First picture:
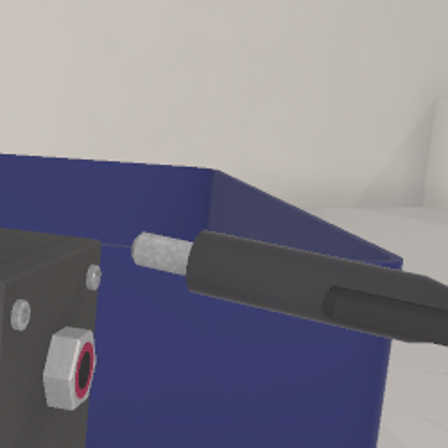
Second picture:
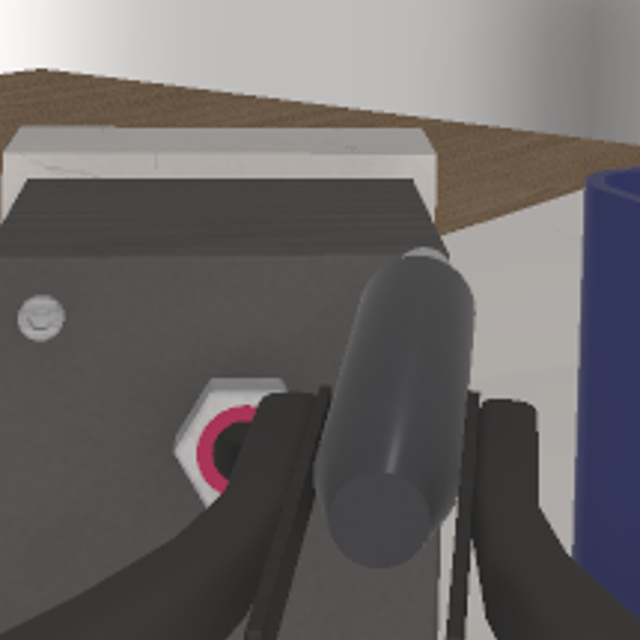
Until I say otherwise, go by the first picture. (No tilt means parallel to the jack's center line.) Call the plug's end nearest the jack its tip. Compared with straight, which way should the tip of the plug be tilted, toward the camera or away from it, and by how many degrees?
Toward the camera, 8°
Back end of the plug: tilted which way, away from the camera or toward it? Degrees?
Toward the camera, 8°
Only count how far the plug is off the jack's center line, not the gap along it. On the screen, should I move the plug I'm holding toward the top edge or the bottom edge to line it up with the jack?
bottom
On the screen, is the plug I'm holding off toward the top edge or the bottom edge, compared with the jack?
top
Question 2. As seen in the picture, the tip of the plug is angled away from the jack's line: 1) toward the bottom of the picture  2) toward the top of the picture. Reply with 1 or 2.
2
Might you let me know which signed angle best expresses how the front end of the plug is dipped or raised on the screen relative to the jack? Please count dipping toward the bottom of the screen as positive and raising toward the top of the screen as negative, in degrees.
-5°
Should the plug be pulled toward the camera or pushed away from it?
pulled
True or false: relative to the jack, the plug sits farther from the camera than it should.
True
